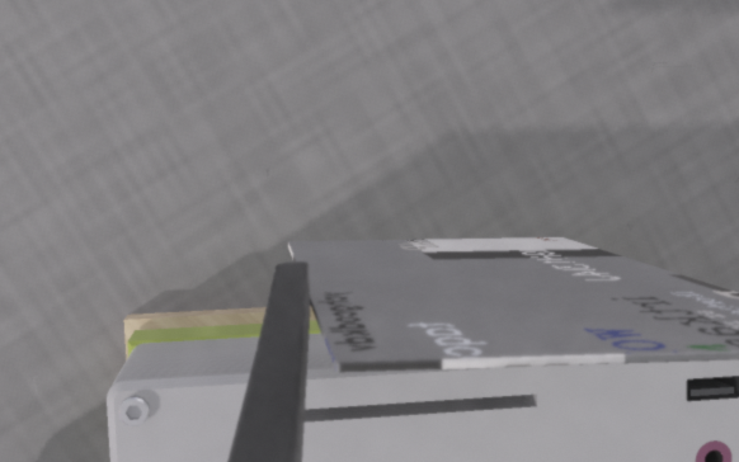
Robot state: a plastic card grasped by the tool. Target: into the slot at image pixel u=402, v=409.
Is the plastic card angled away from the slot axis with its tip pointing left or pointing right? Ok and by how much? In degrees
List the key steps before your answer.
Tip at (426, 241)
50 mm back along its center line: (507, 287)
If it were straight, that would be at (512, 271)
The difference has a component of 4.6 px left
At about 7.23 px/mm, that's 4.6 / 7.23 = 0.6 mm
Its tail end leans asin(0.6 / 50) = 1° that way, so its tip points right
Answer: 1° right
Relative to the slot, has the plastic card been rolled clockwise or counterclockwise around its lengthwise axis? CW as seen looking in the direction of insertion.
clockwise
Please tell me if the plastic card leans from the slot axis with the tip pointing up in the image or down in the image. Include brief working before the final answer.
Tip at (426, 241)
50 mm back along its center line: (507, 287)
If it were straight, that would be at (512, 271)
The difference has a component of 16.4 px down in the image
At about 7.4 px/mm, that's 16.4 / 7.4 = 2.2 mm
Its tail end leans asin(2.2 / 50) = 3° that way, so its tip points up in the image
Answer: up
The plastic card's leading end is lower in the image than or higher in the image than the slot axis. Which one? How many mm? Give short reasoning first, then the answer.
Tip at (426, 241), slot at (402, 409)
Gap along the axis ≈ 2.6 mm
Pushed straight in, it lands at (423, 240)
Its miss has a component of 168.6 px up in the image
Scale that way ≈ 4.96 px/mm
Offset = 168.6 / 4.96 = 34.0 mm
Answer: 34.0 mm higher
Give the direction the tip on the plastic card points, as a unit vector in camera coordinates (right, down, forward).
[-0.10, -0.14, 0.99]
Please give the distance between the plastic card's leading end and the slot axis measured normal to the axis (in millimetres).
34.2
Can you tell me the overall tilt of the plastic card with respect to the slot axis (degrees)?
3
